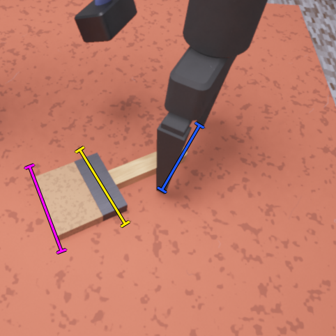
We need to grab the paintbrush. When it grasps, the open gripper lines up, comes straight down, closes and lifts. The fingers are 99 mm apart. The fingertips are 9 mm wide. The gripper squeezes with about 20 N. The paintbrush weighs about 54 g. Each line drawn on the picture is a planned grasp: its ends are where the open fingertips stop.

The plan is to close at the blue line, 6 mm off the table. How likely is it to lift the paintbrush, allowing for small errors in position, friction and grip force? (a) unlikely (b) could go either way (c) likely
a
